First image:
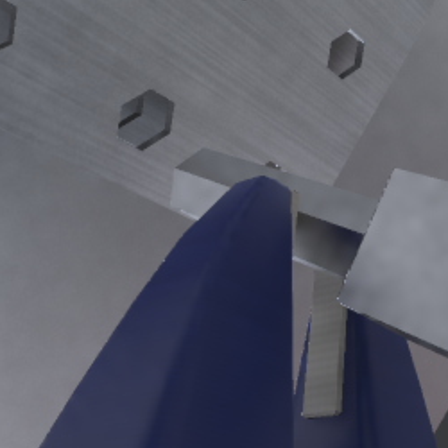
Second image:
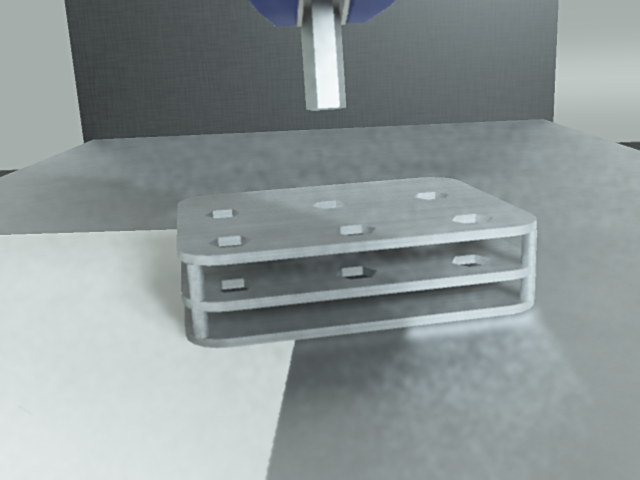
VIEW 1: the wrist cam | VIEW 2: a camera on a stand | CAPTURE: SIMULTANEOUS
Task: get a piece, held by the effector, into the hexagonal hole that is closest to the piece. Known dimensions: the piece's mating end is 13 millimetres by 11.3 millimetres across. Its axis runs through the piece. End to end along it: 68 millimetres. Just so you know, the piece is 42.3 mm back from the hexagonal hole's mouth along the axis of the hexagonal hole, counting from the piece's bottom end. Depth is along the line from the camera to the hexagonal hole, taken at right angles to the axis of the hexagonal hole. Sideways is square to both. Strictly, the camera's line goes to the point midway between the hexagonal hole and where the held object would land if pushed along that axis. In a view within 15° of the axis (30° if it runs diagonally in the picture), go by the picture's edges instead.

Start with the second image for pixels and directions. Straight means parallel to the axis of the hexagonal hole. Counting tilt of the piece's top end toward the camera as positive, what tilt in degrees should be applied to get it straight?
8.8°

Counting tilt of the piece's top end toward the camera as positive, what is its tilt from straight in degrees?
-8.8°

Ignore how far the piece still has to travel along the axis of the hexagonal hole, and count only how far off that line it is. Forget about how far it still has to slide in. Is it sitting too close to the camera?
Yes

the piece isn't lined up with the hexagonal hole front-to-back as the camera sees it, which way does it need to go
back, away from the camera

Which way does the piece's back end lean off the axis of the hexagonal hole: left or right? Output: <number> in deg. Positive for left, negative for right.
1.4

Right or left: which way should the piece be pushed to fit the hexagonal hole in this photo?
It should be pushed to the right.

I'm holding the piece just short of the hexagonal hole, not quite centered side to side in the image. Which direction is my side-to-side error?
Leftward.
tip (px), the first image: [199, 183]
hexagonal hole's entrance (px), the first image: [146, 119]
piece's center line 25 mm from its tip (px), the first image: [290, 215]
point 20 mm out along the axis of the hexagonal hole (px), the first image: [187, 146]
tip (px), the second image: [326, 108]
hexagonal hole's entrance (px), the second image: [355, 229]
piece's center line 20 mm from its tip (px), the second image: [322, 45]
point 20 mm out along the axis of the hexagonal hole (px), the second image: [353, 172]
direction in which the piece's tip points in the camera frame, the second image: [0.07, 0.99, 0.12]
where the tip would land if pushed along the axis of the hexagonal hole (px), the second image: [331, 234]
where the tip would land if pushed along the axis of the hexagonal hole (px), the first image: [105, 117]
